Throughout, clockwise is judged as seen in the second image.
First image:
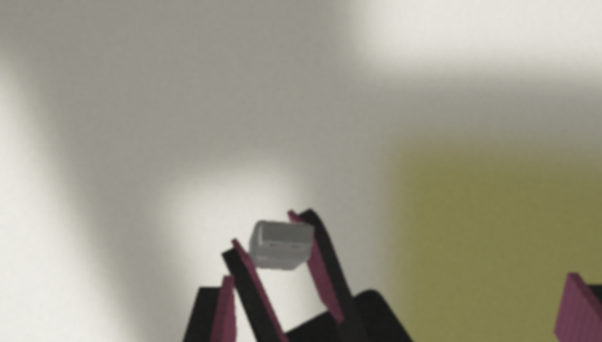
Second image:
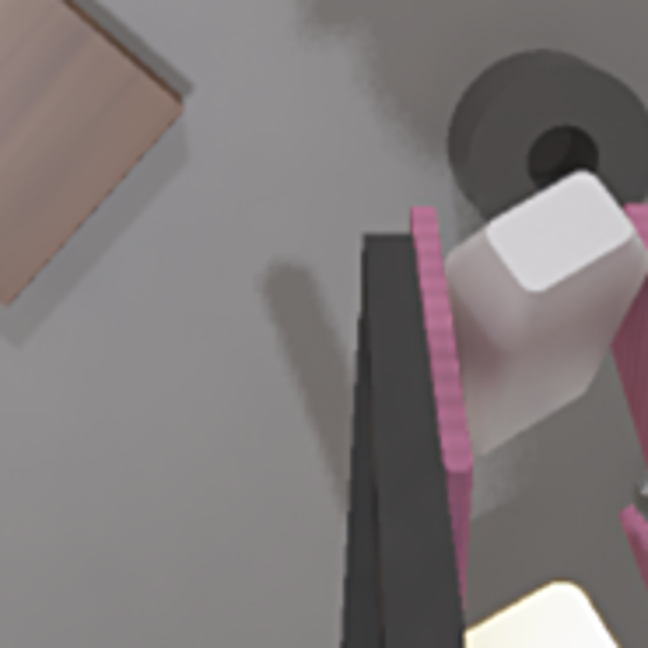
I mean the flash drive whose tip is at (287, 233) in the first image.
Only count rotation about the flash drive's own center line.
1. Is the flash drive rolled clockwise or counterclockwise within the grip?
Counterclockwise
